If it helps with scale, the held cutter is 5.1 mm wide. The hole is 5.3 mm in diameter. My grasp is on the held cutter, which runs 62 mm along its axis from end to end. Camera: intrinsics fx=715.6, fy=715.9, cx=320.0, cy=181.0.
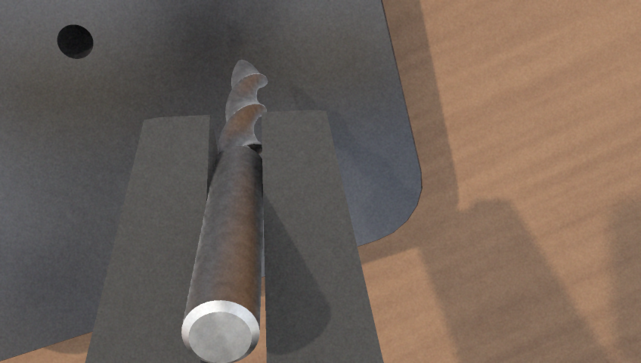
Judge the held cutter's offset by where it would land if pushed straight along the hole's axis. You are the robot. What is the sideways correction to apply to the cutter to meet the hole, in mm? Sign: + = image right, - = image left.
-26 mm

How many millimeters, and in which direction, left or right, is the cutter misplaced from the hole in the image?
26 mm, right

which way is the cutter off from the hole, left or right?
right

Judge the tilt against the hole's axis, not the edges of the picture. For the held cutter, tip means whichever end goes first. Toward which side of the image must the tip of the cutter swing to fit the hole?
Left

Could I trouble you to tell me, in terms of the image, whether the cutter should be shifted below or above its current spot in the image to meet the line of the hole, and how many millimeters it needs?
Above, 3 mm

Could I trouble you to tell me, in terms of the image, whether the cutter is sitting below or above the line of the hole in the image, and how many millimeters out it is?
Below, 3 mm

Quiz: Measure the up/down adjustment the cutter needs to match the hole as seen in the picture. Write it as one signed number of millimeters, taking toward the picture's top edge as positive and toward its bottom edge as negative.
+3 mm
